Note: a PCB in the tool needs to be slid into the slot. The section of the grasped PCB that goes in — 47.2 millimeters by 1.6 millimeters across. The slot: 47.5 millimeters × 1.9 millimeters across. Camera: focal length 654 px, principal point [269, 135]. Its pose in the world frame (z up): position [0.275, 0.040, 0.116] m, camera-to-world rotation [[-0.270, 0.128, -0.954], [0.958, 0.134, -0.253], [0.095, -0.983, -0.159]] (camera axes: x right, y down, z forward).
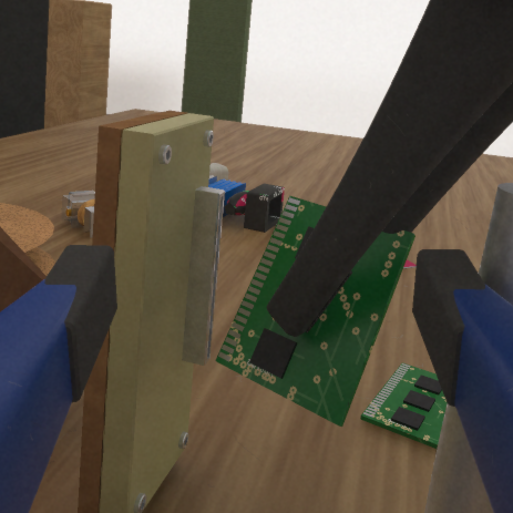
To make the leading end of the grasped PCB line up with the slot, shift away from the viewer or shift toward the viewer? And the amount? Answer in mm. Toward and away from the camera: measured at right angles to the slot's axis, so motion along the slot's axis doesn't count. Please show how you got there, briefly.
Leading end at [254, 275], slot at [215, 279]
Gap along the axis ≈ 12.5 mm
Pushed straight in, it lands at [210, 267]
Its miss has a component of 6.5 px toward the viewer
Scale that way ≈ 1.09 px/mm
Offset = 6.5 / 1.09 = 6.0 mm
Answer: Away, 6.0 mm

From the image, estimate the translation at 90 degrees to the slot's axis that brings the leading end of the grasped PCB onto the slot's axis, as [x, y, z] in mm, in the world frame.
[-4.4, 0.0, -5.0]

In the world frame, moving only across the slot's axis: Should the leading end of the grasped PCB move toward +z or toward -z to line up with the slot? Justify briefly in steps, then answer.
Move toward the bottom of the picture ≈ 2.9 mm, along [0.38, 0.00, -0.92]
Move away from the viewer ≈ 6.0 mm, along [-0.92, 0.00, -0.38]
z: 2.9 × -0.92 + 6.0 × -0.38 = -4.9 mm
Answer: -z

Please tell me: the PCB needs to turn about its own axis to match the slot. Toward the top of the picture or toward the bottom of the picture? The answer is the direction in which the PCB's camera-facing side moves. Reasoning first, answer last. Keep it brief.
Across its leading end, its midline runs from [217, 359] to [289, 197]
Matched to the slot, that would run from [245, 356] to [265, 191]
So it's rolled about 32° toward the top of the picture
Answer: Down

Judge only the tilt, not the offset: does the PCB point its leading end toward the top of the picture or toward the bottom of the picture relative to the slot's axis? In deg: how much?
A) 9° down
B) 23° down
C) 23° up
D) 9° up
D

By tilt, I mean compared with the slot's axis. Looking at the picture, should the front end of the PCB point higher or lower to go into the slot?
lower

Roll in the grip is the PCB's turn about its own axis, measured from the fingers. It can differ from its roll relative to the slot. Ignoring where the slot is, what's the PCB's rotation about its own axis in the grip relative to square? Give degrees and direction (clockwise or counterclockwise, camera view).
32° clockwise

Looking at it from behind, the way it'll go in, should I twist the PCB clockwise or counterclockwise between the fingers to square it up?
counterclockwise

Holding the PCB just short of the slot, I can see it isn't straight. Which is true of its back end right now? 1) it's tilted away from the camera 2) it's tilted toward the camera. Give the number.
2

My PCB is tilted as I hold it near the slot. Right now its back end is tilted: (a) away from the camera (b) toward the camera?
b

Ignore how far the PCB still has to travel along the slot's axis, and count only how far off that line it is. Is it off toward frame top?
Yes

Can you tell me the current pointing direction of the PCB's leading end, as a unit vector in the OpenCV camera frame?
[-0.80, -0.20, 0.57]

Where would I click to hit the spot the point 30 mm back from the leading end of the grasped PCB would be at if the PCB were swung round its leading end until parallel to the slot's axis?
[367, 298]

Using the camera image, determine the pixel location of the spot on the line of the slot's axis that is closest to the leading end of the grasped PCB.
[257, 287]
